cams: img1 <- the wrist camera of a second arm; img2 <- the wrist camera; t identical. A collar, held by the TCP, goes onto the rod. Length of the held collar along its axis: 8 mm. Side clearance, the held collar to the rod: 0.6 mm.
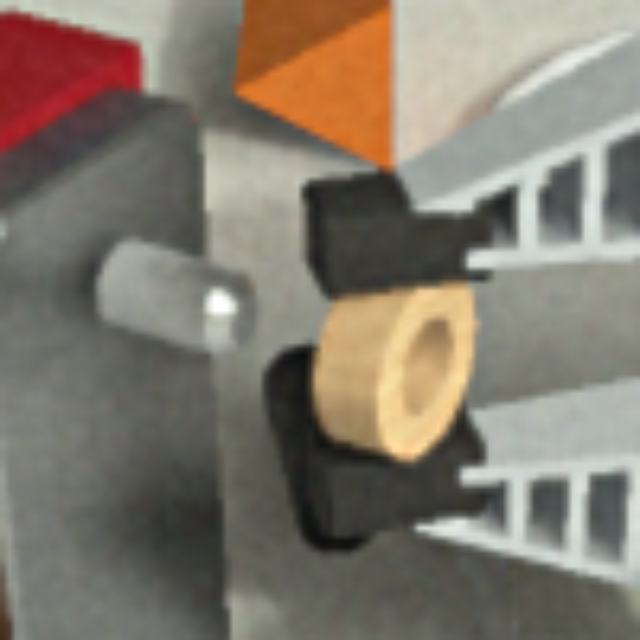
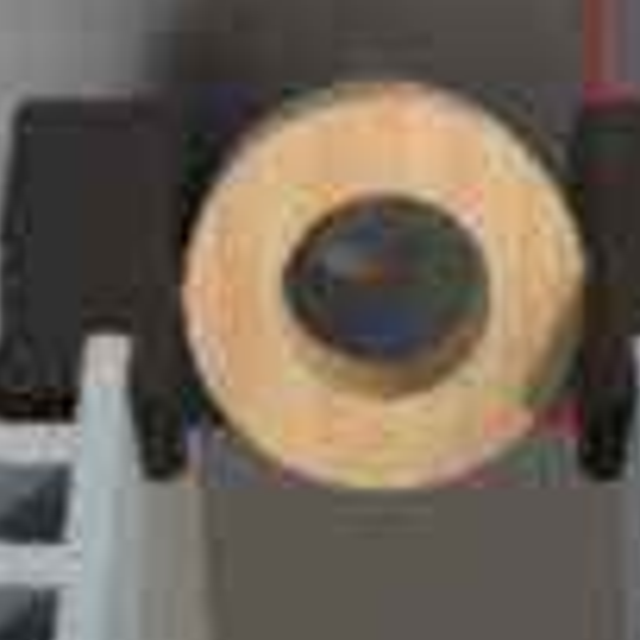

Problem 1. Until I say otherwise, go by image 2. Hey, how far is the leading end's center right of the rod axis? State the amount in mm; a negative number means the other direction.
0.6

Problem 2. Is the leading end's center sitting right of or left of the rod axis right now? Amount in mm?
0.6 mm right

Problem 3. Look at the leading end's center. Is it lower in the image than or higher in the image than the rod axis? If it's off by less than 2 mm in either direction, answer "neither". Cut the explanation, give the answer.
neither
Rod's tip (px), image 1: (245, 320)
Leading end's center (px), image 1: (363, 347)
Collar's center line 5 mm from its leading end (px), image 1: (403, 358)
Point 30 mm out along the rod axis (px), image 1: (480, 394)
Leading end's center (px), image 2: (379, 266)
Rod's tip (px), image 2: (365, 206)
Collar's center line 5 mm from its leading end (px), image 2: (383, 285)
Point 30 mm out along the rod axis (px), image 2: (372, 307)
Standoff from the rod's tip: 14.9 mm
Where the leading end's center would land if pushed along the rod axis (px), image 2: (375, 220)
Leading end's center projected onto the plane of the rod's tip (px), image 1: (250, 311)

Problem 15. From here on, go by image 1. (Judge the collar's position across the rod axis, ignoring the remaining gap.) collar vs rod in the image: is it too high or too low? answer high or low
high

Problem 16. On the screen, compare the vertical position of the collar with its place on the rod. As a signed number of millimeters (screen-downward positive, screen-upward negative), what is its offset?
-1.0 mm
